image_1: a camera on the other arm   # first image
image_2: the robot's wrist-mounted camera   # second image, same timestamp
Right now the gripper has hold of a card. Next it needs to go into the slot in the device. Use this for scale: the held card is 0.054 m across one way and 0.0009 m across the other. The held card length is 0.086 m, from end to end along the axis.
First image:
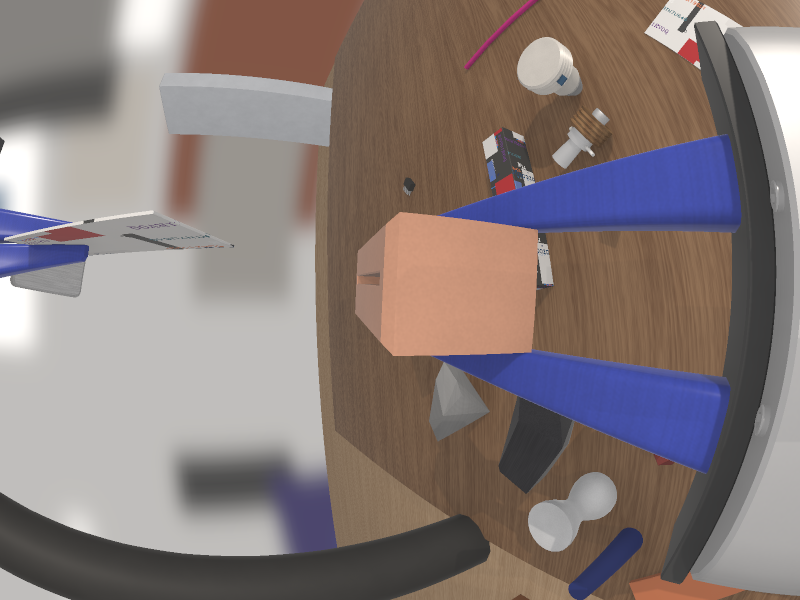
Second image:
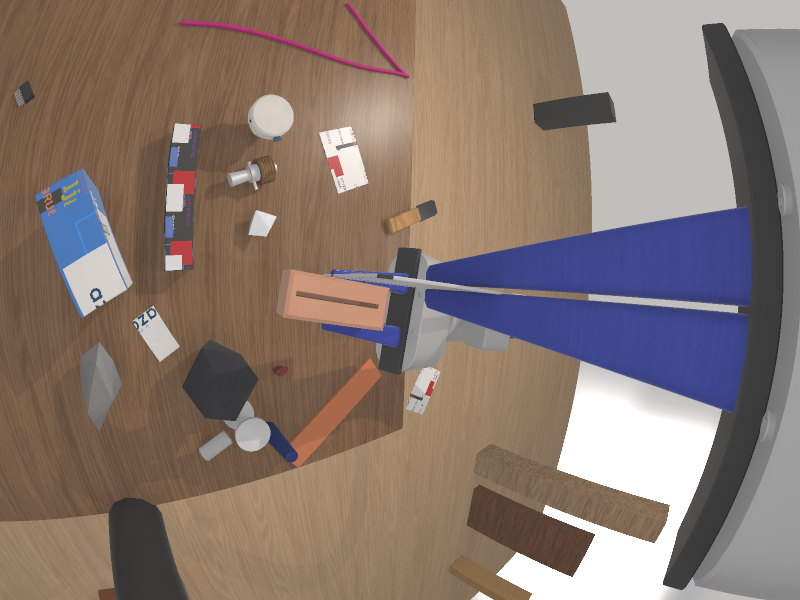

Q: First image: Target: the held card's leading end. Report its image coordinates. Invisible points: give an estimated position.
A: (202, 232)
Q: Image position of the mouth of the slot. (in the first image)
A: (365, 279)
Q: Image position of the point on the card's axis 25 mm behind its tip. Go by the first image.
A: (143, 236)
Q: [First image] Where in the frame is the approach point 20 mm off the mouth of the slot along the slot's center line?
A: (300, 276)
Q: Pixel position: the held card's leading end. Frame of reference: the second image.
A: (377, 281)
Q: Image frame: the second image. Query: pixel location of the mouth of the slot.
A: (339, 300)
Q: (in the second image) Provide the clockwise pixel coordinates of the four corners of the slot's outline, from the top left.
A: (296, 291), (378, 304), (378, 309), (296, 295)
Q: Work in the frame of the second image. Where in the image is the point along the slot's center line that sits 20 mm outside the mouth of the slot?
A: (349, 302)
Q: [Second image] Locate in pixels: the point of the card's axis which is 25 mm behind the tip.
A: (395, 283)
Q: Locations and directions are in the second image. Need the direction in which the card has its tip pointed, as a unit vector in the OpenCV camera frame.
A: [-0.36, -0.07, 0.93]
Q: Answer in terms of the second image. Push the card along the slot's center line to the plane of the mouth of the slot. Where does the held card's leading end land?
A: (342, 280)
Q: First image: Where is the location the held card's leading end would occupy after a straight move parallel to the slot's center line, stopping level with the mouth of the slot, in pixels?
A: (367, 237)
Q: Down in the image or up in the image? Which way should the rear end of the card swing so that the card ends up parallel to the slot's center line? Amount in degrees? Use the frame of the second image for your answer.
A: 1 degree up
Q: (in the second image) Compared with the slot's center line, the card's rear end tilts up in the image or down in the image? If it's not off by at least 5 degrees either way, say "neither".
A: neither
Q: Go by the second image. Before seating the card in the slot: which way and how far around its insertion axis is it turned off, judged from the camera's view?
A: counterclockwise 3°
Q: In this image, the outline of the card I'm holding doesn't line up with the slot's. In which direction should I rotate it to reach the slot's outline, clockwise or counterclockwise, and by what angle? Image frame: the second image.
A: Clockwise, 3°.
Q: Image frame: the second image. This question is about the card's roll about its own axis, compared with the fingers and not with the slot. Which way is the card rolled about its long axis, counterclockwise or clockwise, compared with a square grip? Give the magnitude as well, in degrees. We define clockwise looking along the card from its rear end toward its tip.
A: 4 degrees clockwise
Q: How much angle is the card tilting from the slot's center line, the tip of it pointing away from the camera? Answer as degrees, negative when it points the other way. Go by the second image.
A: 8
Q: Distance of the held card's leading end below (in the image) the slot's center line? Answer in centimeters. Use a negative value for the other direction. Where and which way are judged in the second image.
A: -1.29
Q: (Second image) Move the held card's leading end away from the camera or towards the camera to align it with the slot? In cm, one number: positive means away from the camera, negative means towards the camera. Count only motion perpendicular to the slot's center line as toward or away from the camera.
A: -0.07
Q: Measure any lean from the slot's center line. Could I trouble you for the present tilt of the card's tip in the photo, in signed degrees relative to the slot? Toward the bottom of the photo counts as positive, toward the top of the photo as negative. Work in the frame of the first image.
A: -2°
